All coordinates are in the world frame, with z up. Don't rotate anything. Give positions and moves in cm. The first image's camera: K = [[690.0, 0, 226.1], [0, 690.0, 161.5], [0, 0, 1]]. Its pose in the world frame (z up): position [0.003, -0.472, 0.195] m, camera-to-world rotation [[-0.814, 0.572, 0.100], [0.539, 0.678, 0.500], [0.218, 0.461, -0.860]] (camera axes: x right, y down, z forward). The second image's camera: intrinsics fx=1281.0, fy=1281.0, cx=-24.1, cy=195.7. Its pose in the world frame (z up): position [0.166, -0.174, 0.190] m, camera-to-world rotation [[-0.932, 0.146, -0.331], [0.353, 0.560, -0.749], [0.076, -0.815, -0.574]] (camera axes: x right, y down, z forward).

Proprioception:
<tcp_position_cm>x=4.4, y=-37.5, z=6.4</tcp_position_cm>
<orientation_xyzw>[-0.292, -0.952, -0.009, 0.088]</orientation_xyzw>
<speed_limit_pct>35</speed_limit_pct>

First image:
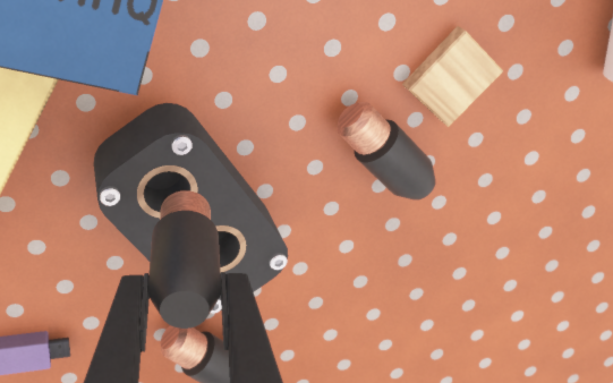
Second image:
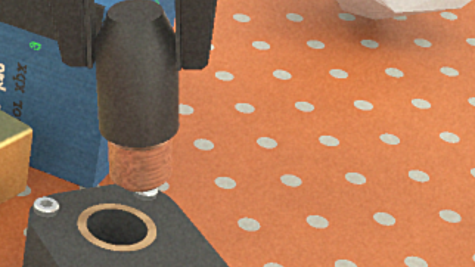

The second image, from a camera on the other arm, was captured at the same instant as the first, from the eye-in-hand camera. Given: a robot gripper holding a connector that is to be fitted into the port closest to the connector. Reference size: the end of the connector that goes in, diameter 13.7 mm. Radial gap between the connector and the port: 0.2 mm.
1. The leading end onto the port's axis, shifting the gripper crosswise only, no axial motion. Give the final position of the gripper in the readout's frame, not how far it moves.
x=4.8, y=-37.5, z=6.4
